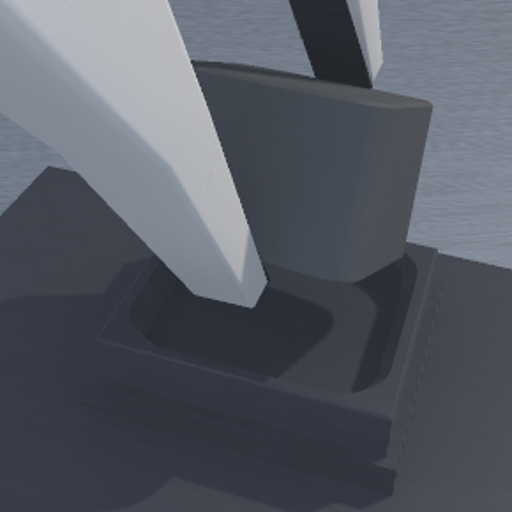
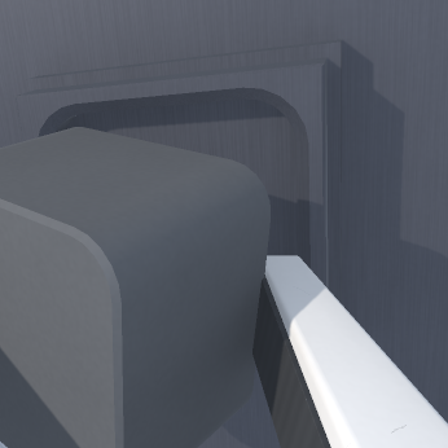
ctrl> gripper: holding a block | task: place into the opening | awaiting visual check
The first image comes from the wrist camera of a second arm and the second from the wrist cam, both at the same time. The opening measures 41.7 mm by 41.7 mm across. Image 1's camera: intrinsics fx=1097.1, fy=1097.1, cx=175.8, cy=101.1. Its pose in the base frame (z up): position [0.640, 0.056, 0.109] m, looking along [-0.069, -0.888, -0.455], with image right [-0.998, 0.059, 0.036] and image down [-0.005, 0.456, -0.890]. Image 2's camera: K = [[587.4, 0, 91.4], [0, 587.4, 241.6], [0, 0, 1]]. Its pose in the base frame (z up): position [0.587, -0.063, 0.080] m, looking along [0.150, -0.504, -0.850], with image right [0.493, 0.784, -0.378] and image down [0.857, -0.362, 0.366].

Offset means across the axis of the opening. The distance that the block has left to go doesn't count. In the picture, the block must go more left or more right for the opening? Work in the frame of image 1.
More right
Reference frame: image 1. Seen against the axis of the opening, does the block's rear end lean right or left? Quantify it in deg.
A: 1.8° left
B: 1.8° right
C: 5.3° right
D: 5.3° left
C
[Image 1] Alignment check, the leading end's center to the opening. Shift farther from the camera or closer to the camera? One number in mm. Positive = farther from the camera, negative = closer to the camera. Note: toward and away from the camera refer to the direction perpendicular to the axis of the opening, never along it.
0
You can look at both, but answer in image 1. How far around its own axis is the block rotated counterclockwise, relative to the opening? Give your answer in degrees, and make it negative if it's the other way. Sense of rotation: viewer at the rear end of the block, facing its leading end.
-8.2
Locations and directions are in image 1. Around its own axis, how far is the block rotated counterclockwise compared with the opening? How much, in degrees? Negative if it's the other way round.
-8.2
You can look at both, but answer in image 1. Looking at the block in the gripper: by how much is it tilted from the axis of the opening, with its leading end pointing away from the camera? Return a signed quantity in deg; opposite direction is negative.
-22.4
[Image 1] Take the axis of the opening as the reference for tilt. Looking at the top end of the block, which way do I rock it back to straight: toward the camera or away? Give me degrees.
Toward the camera, 22.4°
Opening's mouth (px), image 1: (278, 289)
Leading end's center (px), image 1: (274, 242)
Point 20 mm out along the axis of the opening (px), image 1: (287, 195)
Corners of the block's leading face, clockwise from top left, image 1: (129, 227), (219, 206), (405, 255), (345, 288)
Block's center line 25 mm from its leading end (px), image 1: (300, 103)
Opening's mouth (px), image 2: (167, 231)
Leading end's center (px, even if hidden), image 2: (151, 263)
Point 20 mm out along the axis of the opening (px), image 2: (130, 281)
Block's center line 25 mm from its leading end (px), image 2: (28, 329)
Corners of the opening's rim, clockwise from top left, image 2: (39, 119), (293, 96), (299, 347), (75, 330)
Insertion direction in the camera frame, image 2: [0.38, -0.37, 0.85]
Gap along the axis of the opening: 10 mm
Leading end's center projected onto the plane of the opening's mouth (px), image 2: (168, 240)
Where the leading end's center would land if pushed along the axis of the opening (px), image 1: (270, 287)
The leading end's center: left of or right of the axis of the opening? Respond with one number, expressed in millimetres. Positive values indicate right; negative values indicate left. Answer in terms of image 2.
0
